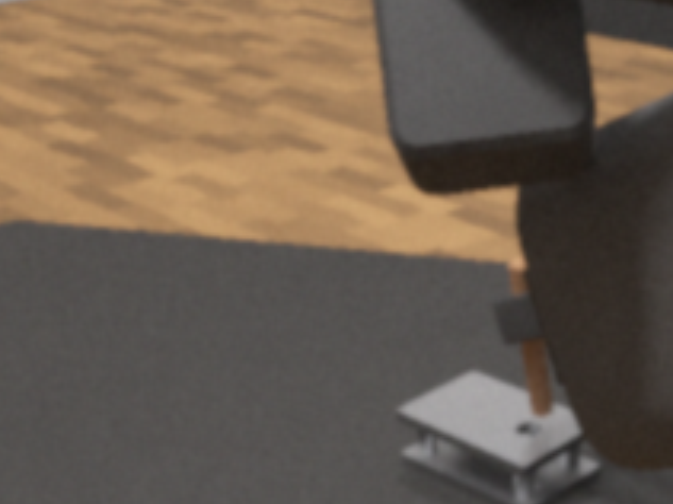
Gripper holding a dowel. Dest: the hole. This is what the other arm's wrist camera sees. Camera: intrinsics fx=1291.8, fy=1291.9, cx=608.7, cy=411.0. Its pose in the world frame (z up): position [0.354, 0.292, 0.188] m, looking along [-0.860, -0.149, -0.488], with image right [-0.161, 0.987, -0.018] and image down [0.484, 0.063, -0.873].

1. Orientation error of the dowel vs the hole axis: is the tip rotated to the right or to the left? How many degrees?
Right, 4.8 degrees
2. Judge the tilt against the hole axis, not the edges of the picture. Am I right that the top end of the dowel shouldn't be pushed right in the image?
No
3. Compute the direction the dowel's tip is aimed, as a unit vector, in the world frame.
[-0.09, 0.06, -0.99]
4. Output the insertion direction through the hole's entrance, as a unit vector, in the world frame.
[0.00, 0.00, -1.00]
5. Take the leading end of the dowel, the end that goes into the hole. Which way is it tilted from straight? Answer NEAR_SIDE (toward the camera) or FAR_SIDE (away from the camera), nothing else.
FAR_SIDE
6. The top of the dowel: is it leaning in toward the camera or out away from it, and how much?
In toward the camera, 4.3 degrees
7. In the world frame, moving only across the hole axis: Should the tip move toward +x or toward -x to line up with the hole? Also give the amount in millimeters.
+x, 0.2 mm
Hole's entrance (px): [529, 428]
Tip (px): [543, 412]
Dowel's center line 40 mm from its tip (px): [522, 277]
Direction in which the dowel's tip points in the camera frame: [0.10, 0.83, 0.56]
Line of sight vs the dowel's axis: 56.6 degrees
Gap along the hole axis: 5.2 mm
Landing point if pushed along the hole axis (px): [543, 429]
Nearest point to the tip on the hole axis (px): [528, 411]
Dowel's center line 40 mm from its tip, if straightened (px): [536, 271]
